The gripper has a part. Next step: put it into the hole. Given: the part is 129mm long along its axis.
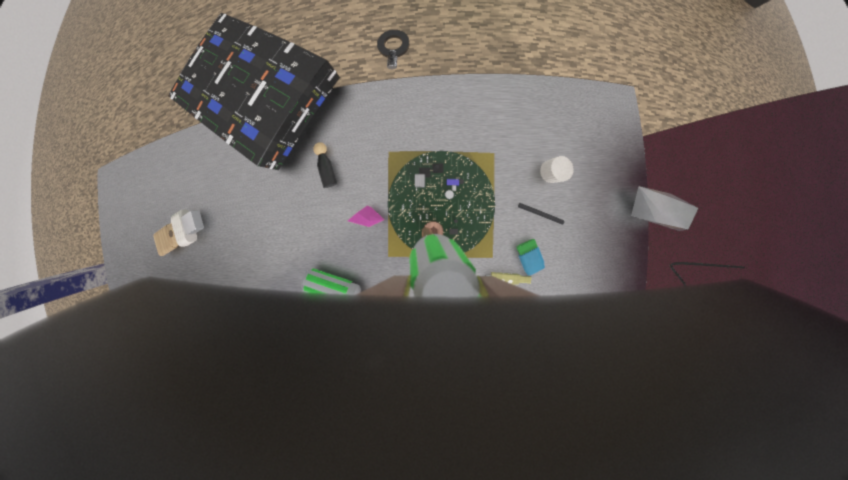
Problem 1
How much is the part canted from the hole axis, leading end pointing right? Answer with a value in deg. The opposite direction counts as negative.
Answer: -4.3

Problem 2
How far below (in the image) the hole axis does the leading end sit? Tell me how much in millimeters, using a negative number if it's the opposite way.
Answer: -2.4

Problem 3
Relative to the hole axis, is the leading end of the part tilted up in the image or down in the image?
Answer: up

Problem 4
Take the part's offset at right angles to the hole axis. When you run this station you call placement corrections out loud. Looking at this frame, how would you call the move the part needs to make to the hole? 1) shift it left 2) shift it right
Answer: 2

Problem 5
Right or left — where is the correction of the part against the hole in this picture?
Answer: Right
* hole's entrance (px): (433,231)
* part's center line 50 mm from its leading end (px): (431,246)
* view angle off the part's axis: 10.5 degrees
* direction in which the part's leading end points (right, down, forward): [-0.05, -0.20, 0.98]
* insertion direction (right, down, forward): [0.02, -0.12, 0.99]

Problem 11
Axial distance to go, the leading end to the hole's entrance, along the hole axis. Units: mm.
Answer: Unclear when looking along the axis: probably 7 to 33 mm. A look from the side would help.
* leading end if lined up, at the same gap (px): (433,234)
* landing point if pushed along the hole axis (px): (426,229)
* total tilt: 6.4 degrees
